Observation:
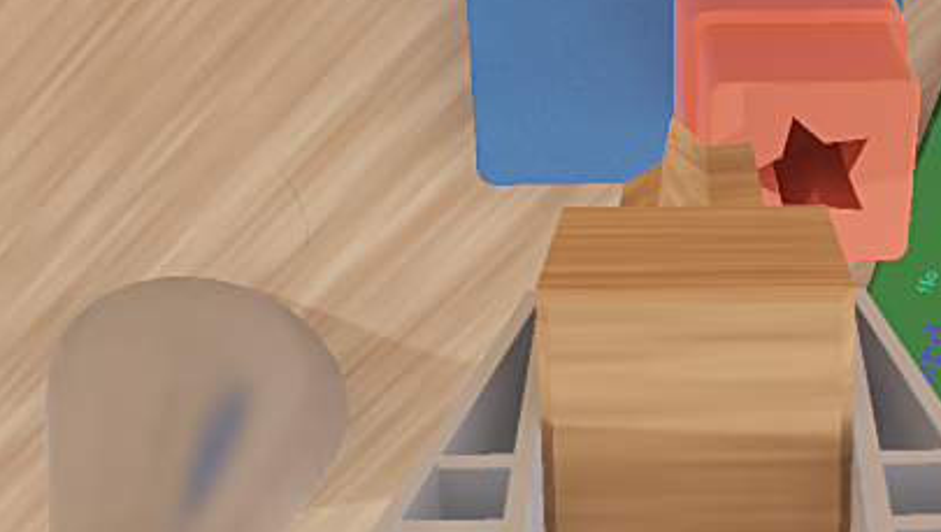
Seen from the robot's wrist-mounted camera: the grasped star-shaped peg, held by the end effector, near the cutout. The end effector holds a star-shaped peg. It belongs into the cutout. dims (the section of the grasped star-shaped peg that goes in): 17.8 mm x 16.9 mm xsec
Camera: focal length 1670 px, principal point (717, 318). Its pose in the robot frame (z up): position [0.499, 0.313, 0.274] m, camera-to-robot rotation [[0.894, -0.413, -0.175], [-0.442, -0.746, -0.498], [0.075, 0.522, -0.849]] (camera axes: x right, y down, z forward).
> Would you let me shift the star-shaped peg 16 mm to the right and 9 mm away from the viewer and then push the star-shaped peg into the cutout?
Not yet. Tilt the star-shaped peg's back end 16° away from the viewer, pivoting on its leading end. Then make that move, and guide it straight in.
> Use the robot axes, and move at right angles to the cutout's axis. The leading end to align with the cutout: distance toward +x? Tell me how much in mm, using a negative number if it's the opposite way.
+13
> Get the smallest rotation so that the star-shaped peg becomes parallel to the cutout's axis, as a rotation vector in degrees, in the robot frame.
[15, -4, 0]
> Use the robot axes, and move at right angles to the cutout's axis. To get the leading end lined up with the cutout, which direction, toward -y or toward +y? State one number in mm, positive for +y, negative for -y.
-13
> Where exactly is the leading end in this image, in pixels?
(694, 182)
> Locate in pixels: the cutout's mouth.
(811, 175)
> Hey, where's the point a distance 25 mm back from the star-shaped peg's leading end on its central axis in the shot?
(695, 225)
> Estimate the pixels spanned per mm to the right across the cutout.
7.1
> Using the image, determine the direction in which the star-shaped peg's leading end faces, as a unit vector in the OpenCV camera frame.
[-0.02, -0.28, 0.96]
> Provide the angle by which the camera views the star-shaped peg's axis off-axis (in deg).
12
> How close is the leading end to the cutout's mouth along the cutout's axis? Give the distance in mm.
13 mm
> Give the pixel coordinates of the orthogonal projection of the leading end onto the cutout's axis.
(823, 220)
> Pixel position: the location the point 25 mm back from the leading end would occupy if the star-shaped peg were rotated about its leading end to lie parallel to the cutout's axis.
(707, 278)
